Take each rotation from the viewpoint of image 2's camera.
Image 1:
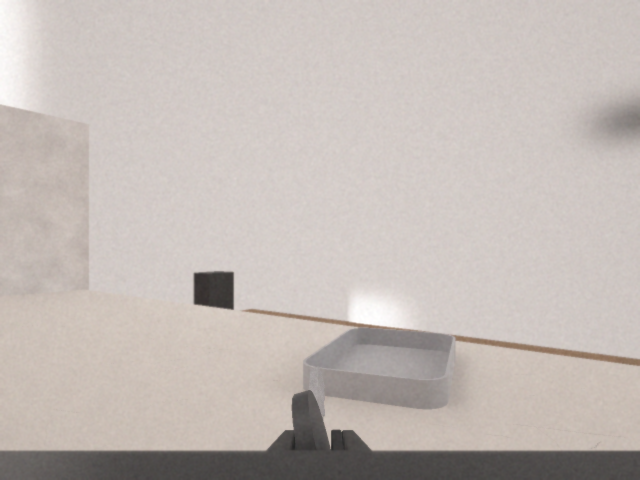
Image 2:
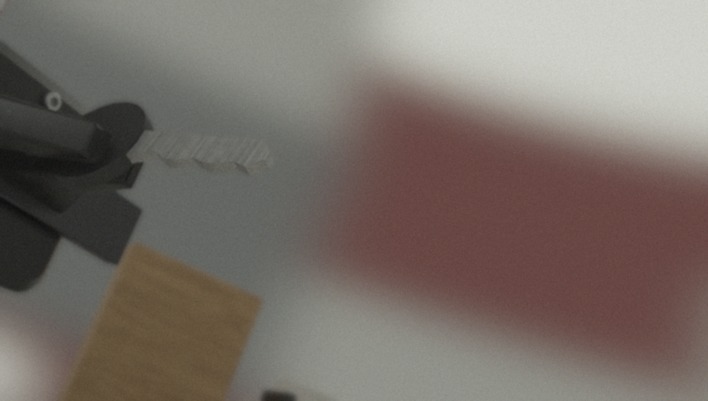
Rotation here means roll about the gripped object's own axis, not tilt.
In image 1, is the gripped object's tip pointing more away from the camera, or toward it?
Away
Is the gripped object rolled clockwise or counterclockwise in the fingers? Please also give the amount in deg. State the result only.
Clockwise, 17 deg
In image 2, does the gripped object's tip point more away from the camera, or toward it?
Toward
